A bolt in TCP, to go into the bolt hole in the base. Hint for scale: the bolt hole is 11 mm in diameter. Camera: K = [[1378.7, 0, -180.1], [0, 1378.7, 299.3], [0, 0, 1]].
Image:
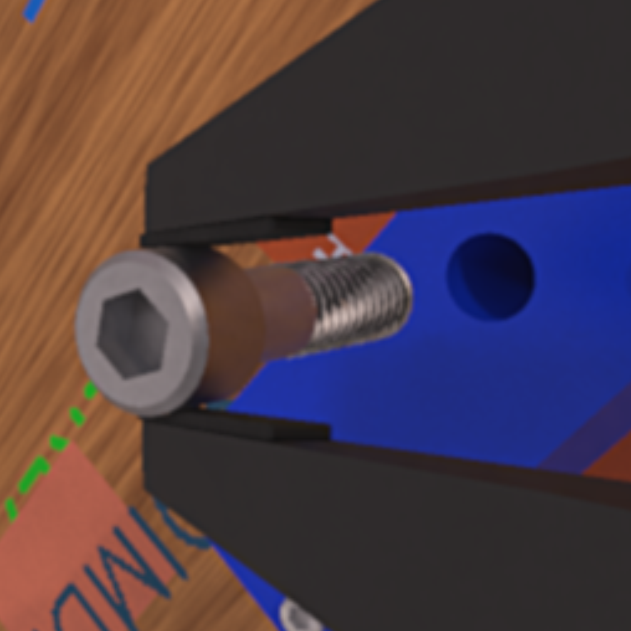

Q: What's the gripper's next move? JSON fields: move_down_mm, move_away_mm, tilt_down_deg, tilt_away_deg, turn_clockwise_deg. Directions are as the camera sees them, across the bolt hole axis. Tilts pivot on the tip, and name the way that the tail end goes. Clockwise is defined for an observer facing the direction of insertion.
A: {"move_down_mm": 0.0, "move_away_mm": 0.0, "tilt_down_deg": 0, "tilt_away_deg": 0, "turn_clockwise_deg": 0}
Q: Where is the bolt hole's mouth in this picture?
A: (489, 277)
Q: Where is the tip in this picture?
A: (373, 296)
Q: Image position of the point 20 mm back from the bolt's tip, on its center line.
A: (267, 313)
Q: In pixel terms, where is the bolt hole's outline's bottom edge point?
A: (497, 321)
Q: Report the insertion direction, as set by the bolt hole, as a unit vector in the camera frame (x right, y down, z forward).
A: [0.79, -0.09, 0.61]
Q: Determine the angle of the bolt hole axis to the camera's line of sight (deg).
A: 26.4 deg
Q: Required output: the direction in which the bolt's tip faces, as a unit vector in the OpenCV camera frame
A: [0.78, -0.09, 0.61]
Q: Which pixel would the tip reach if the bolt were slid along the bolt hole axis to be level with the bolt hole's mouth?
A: (489, 277)
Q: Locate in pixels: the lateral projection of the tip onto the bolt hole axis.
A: (373, 295)
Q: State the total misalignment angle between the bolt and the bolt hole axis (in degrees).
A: 0.1 deg
